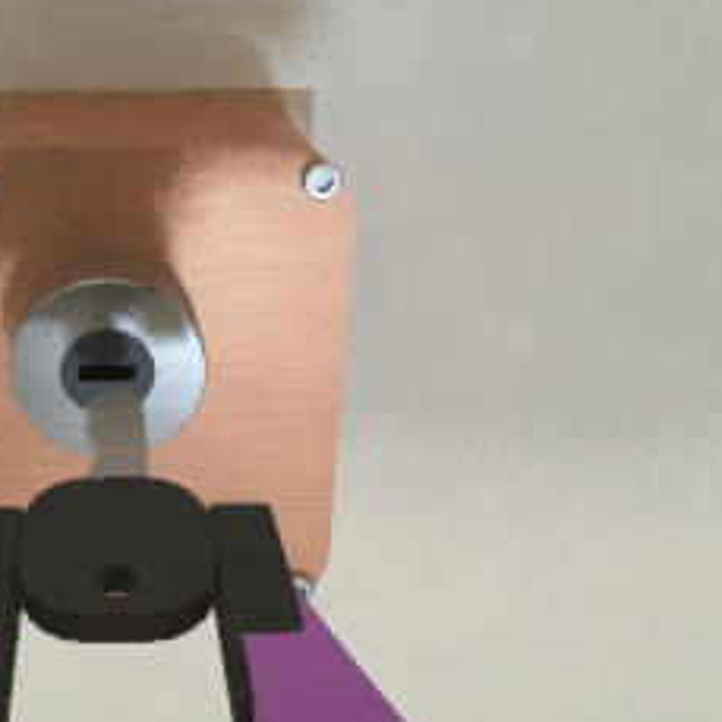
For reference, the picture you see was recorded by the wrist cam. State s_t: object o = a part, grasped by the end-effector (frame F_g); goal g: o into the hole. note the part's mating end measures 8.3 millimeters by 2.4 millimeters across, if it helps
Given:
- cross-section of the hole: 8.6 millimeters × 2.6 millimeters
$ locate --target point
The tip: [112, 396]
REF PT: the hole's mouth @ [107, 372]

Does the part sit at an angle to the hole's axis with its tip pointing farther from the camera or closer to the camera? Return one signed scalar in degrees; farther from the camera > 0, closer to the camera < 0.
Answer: 0

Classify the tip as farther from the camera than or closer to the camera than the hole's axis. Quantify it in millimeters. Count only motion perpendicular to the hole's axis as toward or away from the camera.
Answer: 0.1 mm closer

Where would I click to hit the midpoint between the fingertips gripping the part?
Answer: [115, 534]

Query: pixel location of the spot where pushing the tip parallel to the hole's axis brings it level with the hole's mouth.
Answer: [111, 372]
